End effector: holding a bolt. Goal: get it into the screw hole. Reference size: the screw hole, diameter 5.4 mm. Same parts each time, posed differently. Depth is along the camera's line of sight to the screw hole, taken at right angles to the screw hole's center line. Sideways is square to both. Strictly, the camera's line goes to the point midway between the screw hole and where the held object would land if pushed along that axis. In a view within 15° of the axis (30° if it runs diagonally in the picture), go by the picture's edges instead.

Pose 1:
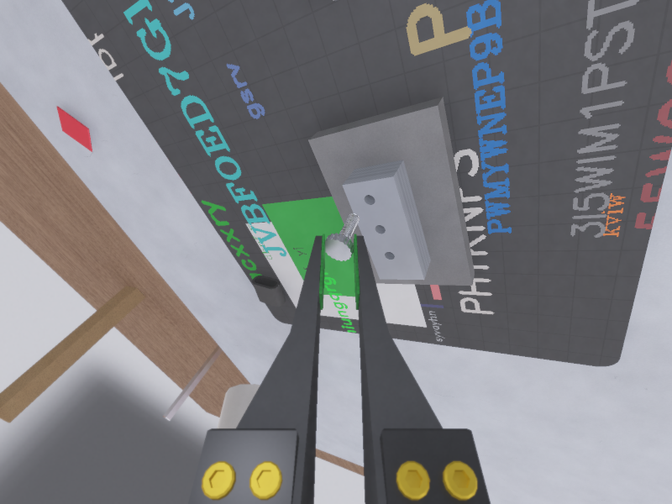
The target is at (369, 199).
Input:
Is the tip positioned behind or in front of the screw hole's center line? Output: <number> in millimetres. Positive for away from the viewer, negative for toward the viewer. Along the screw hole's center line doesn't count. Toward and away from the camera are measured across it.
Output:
-2.3
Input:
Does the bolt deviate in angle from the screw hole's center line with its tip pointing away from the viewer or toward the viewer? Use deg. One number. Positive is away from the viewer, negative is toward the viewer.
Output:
-3.3
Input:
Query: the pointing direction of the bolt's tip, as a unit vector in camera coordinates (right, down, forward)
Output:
[0.36, -0.71, 0.60]

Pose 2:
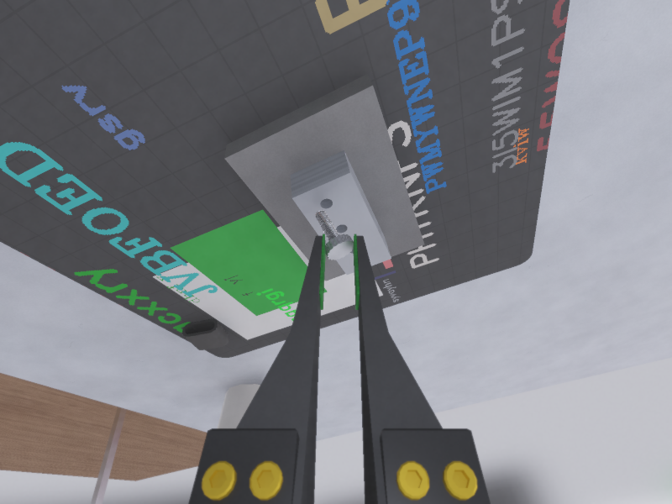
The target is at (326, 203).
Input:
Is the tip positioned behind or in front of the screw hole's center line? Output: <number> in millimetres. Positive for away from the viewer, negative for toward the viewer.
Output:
1.5
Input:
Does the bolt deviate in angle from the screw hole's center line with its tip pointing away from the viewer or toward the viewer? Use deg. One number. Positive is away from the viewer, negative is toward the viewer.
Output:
-11.4
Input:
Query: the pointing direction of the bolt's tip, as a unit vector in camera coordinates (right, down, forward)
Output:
[-0.43, -0.78, 0.45]

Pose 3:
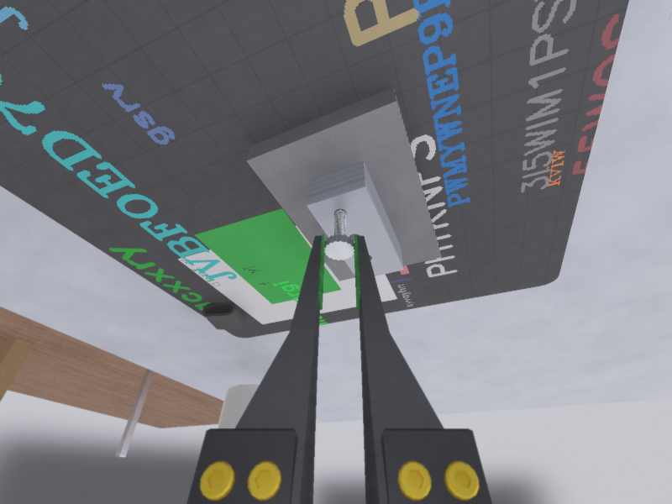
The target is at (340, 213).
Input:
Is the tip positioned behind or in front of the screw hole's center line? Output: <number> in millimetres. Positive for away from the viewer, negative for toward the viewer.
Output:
0.2
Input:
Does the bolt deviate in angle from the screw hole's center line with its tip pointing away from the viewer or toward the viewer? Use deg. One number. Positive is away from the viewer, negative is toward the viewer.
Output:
0.0
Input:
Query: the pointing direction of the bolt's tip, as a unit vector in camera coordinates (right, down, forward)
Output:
[0.02, -0.80, 0.61]

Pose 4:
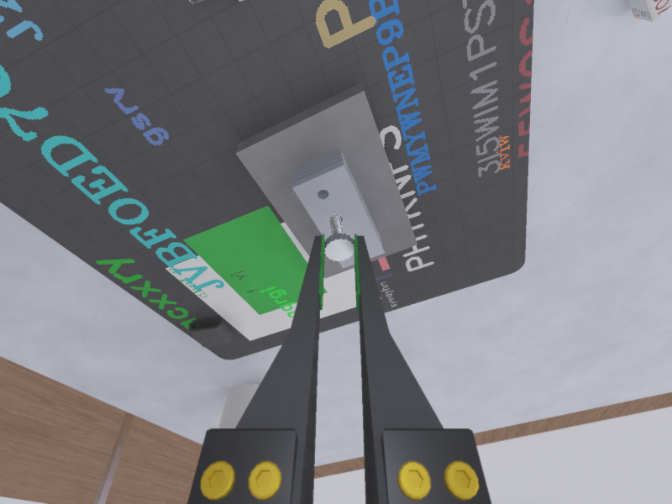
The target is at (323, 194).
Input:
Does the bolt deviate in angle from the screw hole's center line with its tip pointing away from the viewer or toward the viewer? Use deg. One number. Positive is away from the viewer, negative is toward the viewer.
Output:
0.0
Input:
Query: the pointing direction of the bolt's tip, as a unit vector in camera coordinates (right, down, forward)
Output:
[-0.10, -0.70, 0.71]

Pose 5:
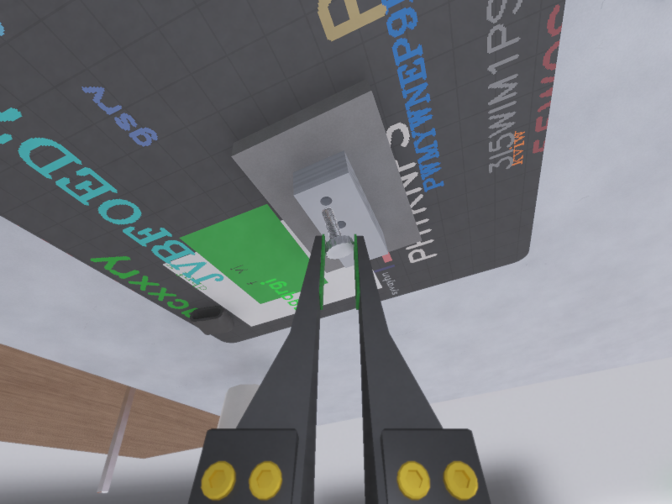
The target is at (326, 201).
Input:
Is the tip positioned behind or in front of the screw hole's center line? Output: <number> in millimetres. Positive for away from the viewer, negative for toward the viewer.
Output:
-3.8
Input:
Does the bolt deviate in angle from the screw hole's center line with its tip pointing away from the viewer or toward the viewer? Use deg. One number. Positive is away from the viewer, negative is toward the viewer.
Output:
-10.7
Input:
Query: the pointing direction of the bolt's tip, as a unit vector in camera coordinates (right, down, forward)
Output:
[-0.28, -0.85, 0.45]

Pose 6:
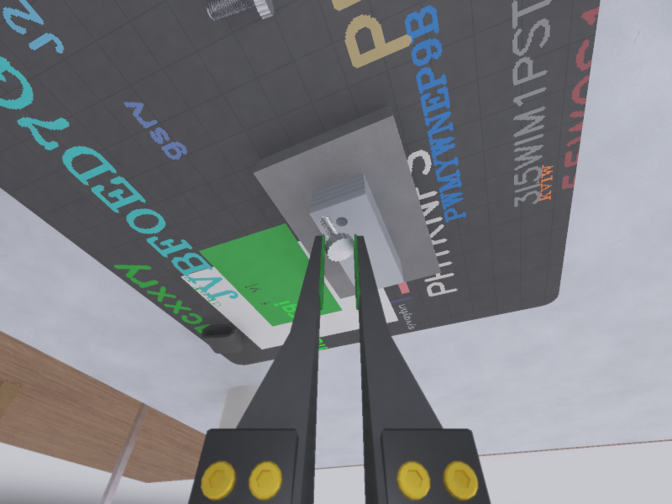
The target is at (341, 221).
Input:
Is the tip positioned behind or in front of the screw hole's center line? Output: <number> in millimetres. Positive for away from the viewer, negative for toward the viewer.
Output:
-3.6
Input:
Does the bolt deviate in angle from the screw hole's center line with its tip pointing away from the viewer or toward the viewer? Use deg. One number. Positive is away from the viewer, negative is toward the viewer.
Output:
0.7
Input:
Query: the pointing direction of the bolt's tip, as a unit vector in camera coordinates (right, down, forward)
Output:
[-0.36, -0.67, 0.66]

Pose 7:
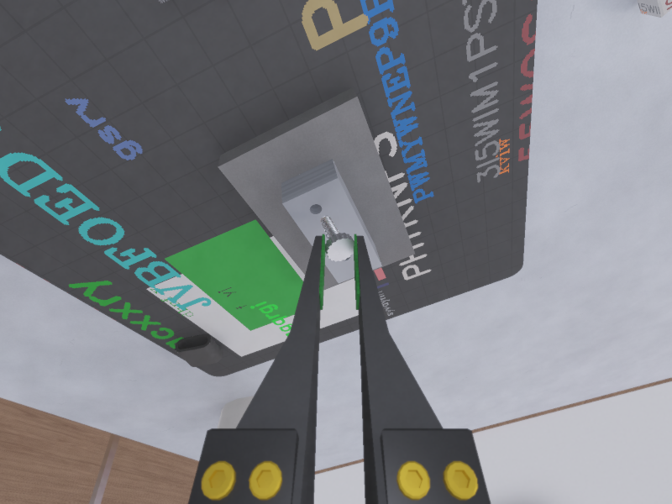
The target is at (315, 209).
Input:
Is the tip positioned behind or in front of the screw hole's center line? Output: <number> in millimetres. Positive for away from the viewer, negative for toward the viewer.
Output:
2.2
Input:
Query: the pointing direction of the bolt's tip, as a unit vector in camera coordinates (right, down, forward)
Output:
[-0.33, -0.66, 0.67]
